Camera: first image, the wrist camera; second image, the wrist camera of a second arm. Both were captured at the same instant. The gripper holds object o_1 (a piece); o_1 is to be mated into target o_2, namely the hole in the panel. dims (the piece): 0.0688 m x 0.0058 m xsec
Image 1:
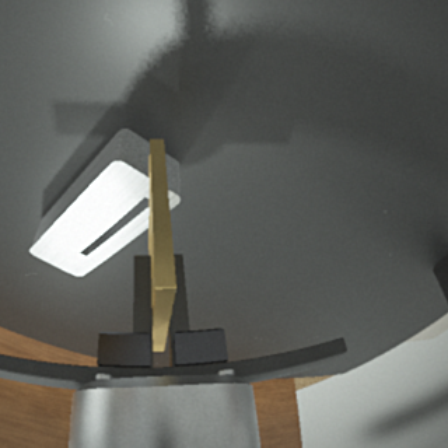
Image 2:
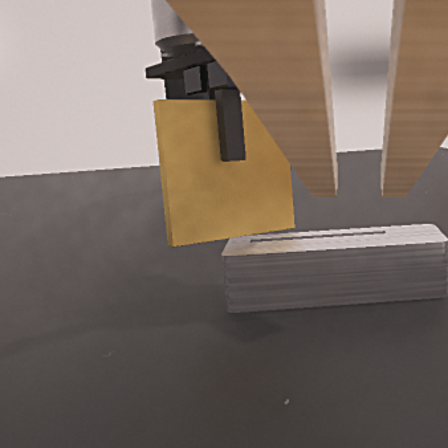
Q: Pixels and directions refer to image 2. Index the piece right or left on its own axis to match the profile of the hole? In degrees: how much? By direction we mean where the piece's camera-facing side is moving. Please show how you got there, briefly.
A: Across its leading end, its midline runs from (170, 246) to (291, 227)
Matched to the hole, that would run from (165, 241) to (304, 231)
So it's rolled about 37° right
Final answer: Left, 37°

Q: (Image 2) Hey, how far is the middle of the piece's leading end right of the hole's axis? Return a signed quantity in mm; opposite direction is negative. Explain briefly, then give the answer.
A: Leading end at (235, 236), hole at (318, 236)
Gap along the axis ≈ 3.2 mm
Pushed straight in, it lands at (236, 242)
Its miss has a component of 82.5 px left
Scale that way ≈ 2.0 px/mm
Offset = 82.5 / 2.0 = 41.2 mm
Final answer: -41.2

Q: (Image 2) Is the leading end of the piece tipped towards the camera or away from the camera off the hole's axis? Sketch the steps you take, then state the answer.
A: If it were straight, the piece would be seen about 78° from end-on
It's seen about 83° from end-on
Its rear end leans 83 - 78 = 5° away from the camera, so its leading end points towards the camera
Final answer: Towards
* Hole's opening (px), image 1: (112, 231)
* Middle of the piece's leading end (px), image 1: (155, 195)
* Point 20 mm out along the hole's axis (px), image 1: (107, 259)
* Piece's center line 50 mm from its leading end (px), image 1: (159, 288)
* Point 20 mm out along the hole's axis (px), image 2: (315, 197)
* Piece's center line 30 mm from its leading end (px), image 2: (230, 176)
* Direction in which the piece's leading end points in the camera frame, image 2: [0.06, 0.99, 0.14]
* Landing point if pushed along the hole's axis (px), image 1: (155, 190)

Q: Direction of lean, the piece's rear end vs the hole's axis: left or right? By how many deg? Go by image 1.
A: Right, 5°

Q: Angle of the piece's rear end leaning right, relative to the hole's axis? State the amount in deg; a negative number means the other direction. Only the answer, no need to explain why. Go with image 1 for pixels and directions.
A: 5
